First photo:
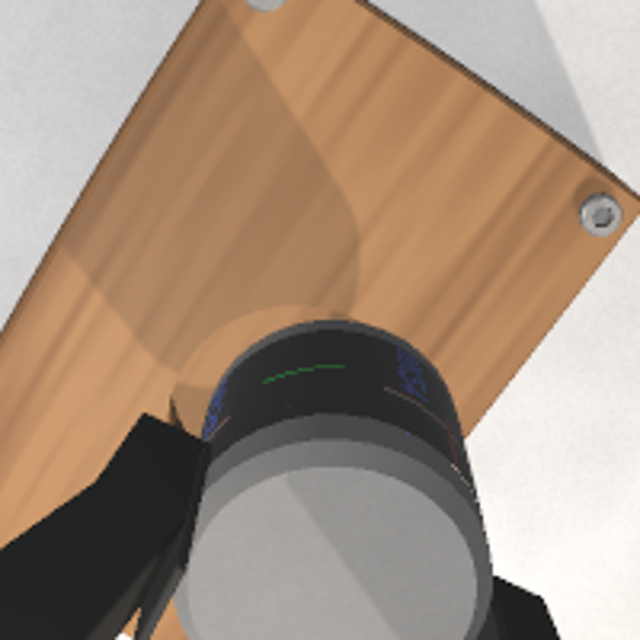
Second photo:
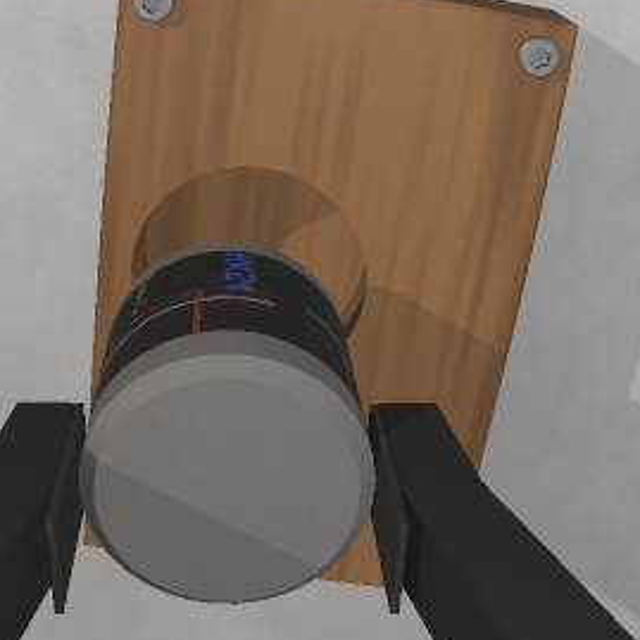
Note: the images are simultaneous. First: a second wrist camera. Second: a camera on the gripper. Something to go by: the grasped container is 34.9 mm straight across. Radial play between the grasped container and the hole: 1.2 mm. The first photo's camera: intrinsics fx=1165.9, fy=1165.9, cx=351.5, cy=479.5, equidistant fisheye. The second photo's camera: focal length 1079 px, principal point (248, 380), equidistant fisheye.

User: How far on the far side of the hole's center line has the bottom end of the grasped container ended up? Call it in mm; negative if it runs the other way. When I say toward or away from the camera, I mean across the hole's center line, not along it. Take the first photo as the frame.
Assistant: -3.6
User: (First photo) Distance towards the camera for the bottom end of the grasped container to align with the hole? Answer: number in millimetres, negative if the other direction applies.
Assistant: -3.6
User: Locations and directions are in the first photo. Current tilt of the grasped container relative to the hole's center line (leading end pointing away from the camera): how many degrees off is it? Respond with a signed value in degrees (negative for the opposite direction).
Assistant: 3.2
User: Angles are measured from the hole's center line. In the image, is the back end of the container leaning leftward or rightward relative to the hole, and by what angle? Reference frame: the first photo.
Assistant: Leftward, 4.4°
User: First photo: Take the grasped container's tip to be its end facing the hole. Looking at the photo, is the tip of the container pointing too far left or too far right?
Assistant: It's pointing too far right.
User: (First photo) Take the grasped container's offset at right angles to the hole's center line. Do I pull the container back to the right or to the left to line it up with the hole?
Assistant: left
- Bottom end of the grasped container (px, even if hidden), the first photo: (331, 434)
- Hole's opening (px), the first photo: (293, 423)
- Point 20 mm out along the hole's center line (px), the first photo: (302, 490)
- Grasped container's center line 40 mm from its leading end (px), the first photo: (331, 589)
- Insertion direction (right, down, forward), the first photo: [-0.10, -0.49, 0.87]
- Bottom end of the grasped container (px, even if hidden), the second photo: (227, 346)
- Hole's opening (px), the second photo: (248, 280)
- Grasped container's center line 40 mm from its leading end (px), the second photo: (226, 490)
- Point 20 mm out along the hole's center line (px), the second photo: (236, 331)
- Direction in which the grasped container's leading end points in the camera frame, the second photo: [-0.02, -0.45, 0.89]
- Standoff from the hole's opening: 12.4 mm
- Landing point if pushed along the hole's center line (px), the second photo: (234, 314)
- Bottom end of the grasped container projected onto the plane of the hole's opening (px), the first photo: (324, 396)
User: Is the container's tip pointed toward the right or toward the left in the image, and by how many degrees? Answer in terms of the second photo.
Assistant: Toward the left, 5.3°
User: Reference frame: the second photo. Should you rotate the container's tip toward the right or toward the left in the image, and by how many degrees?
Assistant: Toward the right, 5.3°
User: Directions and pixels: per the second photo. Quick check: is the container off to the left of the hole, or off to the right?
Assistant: It's off to the left.
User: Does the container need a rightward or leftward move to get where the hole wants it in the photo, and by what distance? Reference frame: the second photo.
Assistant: Rightward, 0.9 mm
